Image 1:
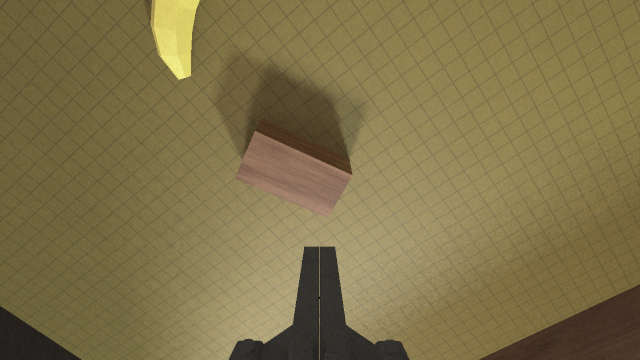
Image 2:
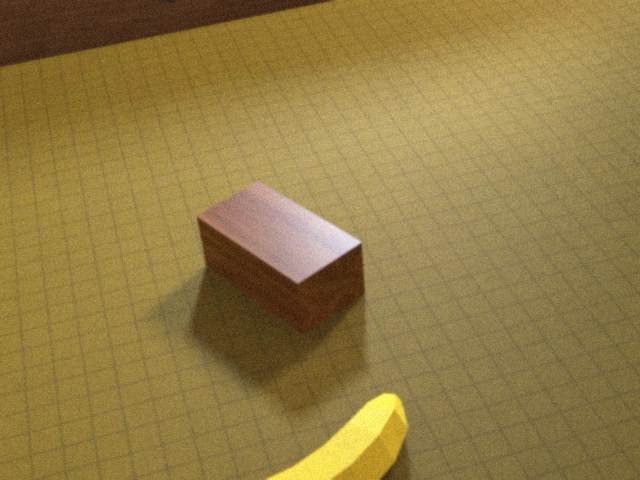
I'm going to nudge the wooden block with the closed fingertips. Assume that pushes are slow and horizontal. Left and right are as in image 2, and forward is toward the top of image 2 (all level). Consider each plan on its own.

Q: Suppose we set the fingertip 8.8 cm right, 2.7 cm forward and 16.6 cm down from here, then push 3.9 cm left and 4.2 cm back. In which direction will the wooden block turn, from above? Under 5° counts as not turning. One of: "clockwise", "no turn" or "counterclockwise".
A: clockwise

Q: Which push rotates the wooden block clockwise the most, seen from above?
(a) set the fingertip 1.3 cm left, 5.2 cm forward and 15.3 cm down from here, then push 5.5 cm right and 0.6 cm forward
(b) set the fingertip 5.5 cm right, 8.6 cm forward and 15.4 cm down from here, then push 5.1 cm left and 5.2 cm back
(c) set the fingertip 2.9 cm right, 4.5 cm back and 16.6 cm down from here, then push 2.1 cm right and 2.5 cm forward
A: (a)

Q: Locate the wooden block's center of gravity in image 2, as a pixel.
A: (280, 254)

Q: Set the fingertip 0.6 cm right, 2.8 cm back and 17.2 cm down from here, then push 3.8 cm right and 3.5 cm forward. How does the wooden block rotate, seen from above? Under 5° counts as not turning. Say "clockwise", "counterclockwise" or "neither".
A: counterclockwise

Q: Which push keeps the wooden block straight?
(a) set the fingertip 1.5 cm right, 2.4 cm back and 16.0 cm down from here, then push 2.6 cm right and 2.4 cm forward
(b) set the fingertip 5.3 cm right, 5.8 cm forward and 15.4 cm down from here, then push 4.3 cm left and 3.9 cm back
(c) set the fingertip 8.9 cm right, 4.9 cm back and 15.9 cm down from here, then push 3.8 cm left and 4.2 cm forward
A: (c)

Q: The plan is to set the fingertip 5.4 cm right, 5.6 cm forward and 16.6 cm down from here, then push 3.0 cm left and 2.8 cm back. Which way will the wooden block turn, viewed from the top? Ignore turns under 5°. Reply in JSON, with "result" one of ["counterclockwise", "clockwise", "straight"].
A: {"result": "counterclockwise"}

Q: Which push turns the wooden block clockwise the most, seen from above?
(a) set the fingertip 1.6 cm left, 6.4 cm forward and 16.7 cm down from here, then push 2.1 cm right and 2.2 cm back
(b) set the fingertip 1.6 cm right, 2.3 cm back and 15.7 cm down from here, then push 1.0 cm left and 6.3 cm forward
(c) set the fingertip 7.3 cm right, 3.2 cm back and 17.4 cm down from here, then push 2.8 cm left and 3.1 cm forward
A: (b)
